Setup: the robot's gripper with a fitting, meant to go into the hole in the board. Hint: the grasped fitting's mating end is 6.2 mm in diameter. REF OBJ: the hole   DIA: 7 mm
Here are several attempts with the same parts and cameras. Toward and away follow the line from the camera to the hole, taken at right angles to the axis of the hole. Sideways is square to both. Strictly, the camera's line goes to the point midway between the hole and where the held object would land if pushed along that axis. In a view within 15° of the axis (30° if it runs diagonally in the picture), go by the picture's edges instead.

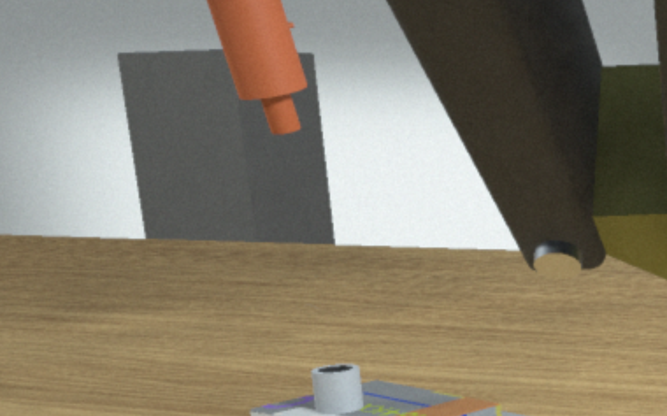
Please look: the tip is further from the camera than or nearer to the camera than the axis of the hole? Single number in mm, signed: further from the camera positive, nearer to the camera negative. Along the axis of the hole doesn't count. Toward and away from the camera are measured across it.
-2

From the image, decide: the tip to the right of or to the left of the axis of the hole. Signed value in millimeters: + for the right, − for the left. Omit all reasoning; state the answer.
-4
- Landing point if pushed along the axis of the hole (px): (316, 372)
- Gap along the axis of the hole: 55 mm

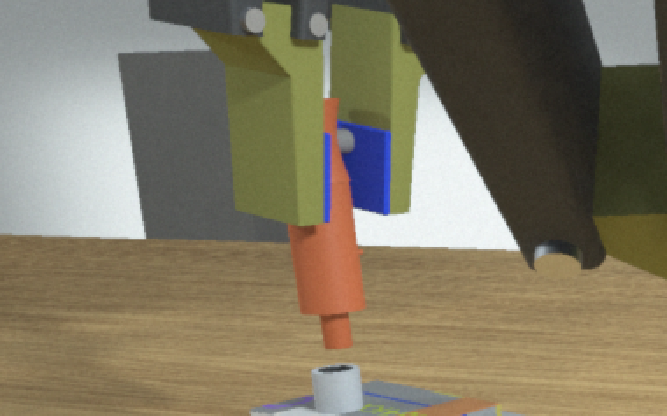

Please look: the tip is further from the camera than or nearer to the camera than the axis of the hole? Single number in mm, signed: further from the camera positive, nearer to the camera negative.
-4

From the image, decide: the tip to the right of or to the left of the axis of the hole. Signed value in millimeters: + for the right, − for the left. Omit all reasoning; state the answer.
1
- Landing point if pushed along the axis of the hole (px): (341, 371)
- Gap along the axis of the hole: 6 mm

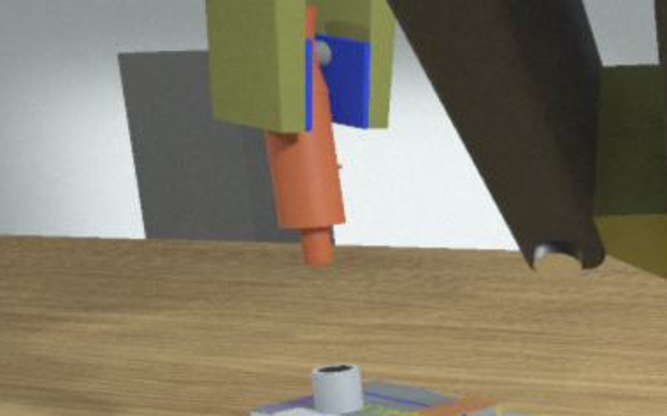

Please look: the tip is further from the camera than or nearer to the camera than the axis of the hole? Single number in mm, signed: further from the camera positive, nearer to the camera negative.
-2

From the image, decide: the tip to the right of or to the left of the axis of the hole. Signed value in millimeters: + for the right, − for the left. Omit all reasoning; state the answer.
-1
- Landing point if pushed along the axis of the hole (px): (331, 370)
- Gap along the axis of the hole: 25 mm

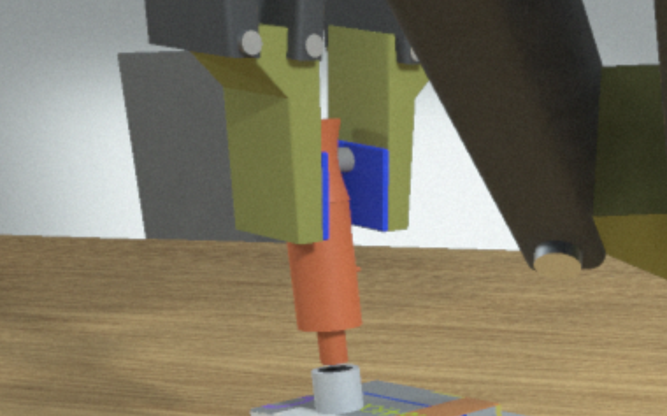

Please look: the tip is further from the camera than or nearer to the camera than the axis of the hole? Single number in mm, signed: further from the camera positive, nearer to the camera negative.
0

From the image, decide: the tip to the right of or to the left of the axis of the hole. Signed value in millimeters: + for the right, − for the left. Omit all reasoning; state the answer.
0
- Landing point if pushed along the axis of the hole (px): (335, 369)
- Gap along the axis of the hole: 2 mm

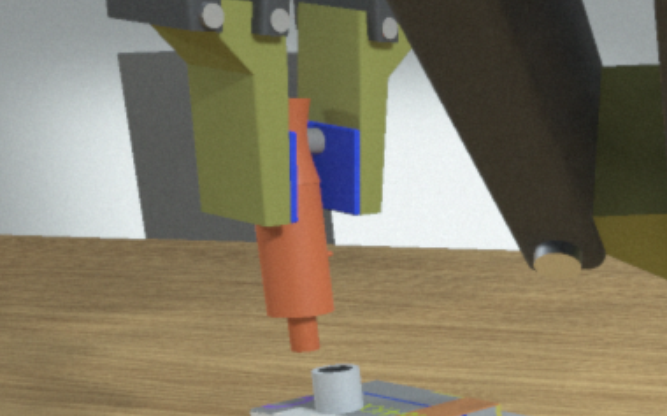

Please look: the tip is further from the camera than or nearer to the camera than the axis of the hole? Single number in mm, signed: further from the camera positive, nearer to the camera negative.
-5

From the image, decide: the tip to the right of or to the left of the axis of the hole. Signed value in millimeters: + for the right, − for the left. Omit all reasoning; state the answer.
-6
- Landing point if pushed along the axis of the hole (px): (308, 375)
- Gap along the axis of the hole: 6 mm

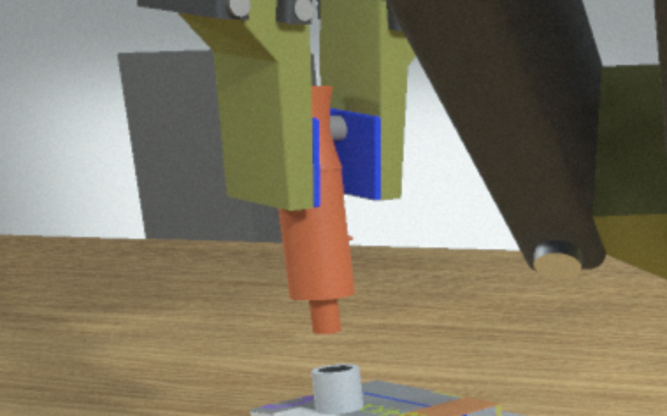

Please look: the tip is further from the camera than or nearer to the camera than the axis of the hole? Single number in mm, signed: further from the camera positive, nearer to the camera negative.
1

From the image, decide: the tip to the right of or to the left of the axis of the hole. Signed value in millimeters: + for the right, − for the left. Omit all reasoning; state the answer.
-1
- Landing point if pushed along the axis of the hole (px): (331, 368)
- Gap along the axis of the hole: 9 mm

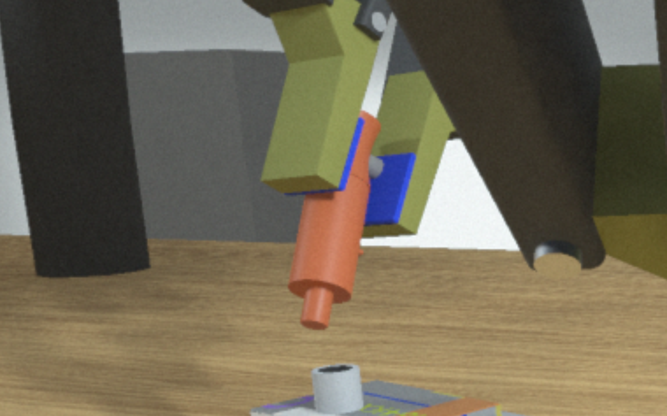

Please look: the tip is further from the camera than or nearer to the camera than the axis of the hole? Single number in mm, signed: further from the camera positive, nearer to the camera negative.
4

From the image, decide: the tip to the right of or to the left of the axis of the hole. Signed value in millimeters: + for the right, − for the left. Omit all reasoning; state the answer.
-3
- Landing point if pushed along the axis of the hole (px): (319, 367)
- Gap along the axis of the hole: 10 mm

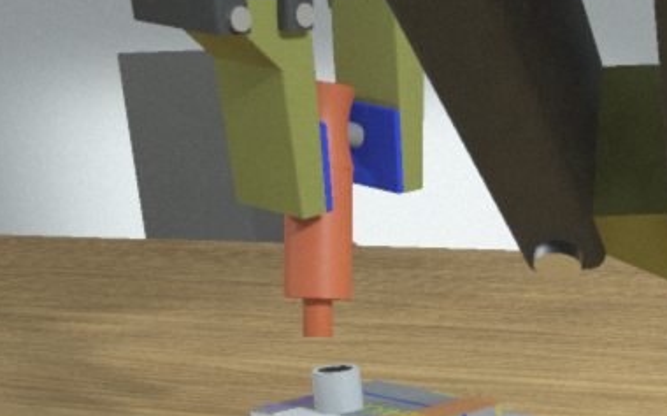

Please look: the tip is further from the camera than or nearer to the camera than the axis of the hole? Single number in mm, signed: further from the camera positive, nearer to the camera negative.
-10

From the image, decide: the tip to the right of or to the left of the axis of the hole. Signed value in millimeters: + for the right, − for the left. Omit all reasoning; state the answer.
-3
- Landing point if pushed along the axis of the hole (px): (322, 379)
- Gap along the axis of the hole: 10 mm
